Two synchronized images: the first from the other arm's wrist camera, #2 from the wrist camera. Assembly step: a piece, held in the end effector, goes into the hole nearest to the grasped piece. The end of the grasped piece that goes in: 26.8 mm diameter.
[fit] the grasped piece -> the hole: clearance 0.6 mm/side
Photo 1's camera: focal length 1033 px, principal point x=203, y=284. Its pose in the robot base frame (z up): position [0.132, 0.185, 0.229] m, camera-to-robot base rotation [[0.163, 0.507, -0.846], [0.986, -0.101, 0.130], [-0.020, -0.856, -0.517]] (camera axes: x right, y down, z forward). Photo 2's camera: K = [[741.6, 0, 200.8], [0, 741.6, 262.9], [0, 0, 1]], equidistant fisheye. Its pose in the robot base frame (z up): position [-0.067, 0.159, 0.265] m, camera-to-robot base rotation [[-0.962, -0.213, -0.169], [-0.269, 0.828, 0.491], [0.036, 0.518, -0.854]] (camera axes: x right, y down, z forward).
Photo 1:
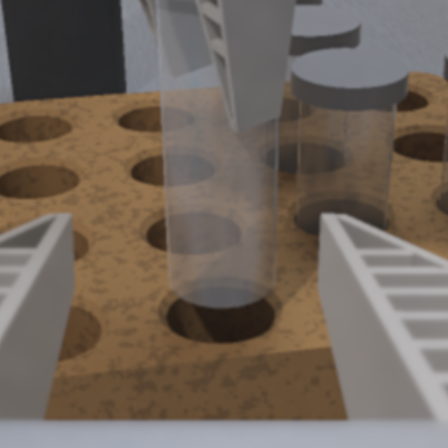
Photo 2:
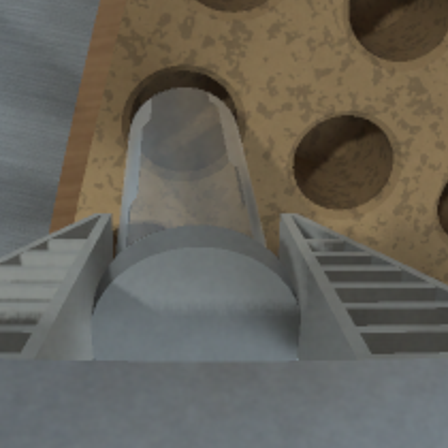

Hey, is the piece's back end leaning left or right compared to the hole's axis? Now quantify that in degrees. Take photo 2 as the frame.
0°

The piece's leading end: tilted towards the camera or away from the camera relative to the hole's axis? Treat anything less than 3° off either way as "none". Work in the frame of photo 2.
none
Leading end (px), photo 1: x=222, y=282
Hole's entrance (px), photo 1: x=220, y=308
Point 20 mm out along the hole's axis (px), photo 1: x=219, y=239
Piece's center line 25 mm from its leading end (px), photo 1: x=221, y=192
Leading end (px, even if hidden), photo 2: x=183, y=138
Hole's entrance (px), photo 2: x=183, y=125
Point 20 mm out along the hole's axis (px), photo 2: x=185, y=155
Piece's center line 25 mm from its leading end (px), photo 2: x=186, y=180
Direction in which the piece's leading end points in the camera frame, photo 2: [-0.04, -0.52, 0.85]
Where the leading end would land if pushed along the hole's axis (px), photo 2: x=183, y=127
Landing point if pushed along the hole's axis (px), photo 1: x=222, y=308
